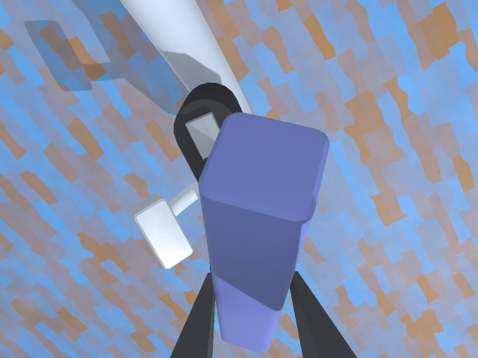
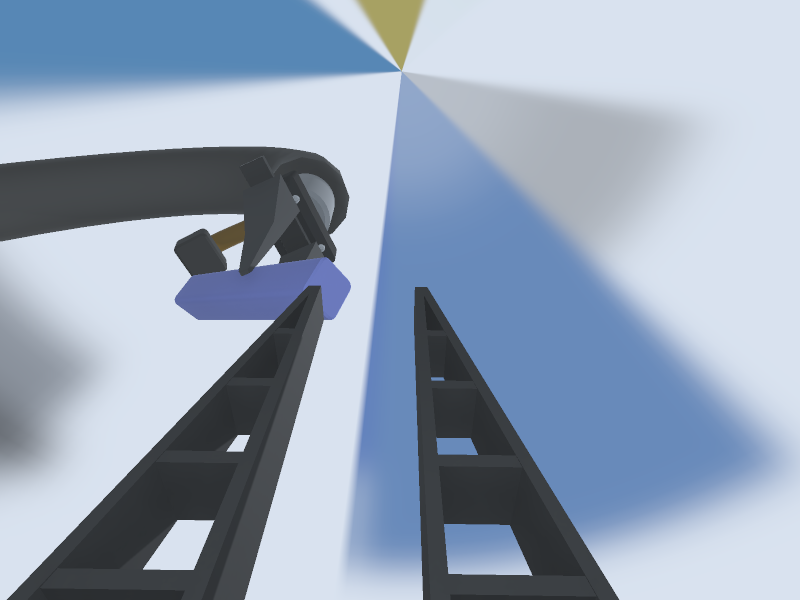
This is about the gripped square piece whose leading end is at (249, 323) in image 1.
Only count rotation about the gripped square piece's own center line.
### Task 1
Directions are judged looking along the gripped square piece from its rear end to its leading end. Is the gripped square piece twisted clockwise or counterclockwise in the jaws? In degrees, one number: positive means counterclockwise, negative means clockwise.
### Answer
-18
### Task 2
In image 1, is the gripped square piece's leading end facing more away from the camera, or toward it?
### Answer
away
